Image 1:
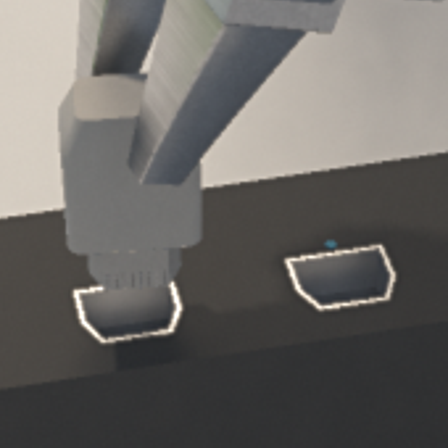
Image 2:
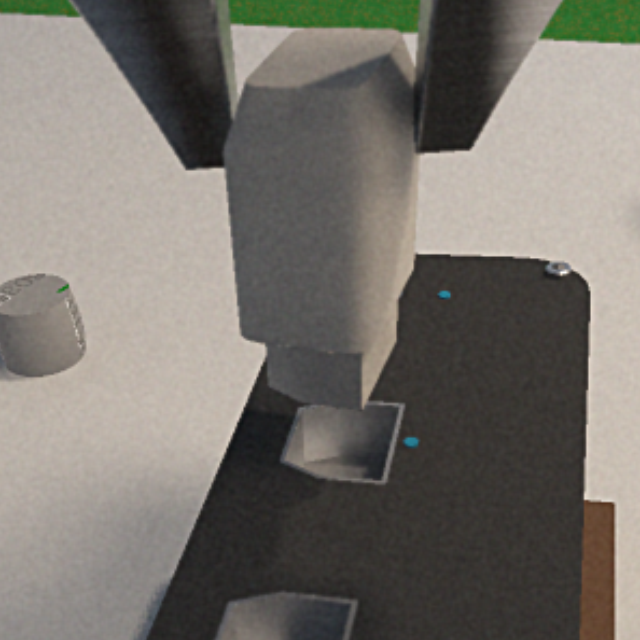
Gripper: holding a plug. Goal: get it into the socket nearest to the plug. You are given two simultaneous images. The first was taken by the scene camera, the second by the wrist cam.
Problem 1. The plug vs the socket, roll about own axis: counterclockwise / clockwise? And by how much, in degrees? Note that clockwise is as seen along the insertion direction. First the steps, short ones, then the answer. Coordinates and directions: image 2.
Across its tip, its midline runs from (283,363) to (379,376)
Matched to the socket, that would run from (281,366) to (380,372)
So it's rolled about 7° clockwise
Answer: Clockwise, 7 degrees
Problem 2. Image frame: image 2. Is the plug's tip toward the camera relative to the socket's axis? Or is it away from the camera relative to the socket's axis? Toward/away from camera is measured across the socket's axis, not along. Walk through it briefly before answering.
Image 2: tip at (330,369), socket at (341,438)
Image 1: tip at (134,265), socket at (129,310)
Let g be the gap along the axis, d the offset away from image 2's camera, and s the offset to the right in image 2
s ≈ -1.4 mm
In image 2 it looks 9.0 mm out along the axis: 0.81 g + 0.59 d = 9.0
In image 1 it looks 1.3 mm across the axis (right is positive): -0.95 d - 0.33 s = 1.3
Solving: g = 11.8 mm, d = -0.9 mm
Answer: Toward
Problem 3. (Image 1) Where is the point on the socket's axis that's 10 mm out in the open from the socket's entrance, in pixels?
(127,269)
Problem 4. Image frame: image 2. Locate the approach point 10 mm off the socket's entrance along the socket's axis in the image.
(341,377)
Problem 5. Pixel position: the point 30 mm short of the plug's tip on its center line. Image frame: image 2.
(326,127)
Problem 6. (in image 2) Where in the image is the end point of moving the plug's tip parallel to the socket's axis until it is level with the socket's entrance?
(331,442)
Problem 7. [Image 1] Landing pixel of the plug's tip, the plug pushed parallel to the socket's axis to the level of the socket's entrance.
(137,313)
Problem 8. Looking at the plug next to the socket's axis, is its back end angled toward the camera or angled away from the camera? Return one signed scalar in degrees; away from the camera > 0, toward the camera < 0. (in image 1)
0
